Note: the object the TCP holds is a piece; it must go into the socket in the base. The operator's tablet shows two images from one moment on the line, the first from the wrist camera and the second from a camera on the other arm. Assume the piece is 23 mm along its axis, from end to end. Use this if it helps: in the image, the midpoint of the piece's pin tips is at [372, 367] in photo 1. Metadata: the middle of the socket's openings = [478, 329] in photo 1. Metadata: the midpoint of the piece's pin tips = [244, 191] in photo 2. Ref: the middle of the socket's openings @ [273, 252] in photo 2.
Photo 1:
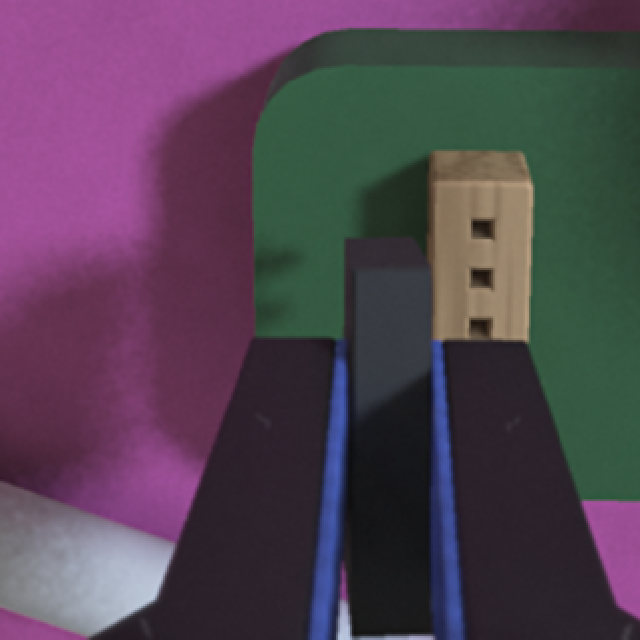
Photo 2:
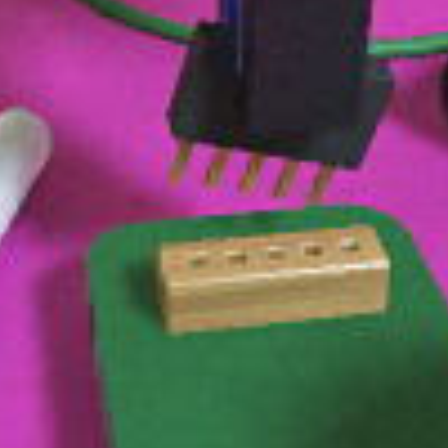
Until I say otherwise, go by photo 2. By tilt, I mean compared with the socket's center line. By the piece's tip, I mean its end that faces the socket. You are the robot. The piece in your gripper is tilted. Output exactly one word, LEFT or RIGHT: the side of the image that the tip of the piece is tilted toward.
LEFT

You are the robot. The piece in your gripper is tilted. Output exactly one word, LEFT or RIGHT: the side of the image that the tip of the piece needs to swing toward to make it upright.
RIGHT

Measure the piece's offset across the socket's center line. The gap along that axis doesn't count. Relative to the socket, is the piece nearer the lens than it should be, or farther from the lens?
Farther

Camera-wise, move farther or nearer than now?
Nearer

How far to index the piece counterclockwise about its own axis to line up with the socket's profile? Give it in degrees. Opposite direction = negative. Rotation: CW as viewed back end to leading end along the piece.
0

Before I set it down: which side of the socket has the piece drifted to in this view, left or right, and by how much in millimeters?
Left, 4 millimeters

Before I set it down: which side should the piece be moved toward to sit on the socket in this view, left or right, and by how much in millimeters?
Right, 4 millimeters

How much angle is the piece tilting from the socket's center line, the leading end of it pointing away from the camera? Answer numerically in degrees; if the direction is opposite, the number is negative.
1
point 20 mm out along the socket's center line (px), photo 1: [496, 459]
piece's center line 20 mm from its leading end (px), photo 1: [389, 438]
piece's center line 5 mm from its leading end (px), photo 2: [256, 161]
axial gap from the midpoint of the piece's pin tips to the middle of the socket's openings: 4 mm
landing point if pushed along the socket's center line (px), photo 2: [244, 213]
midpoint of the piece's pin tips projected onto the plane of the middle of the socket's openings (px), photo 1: [372, 347]
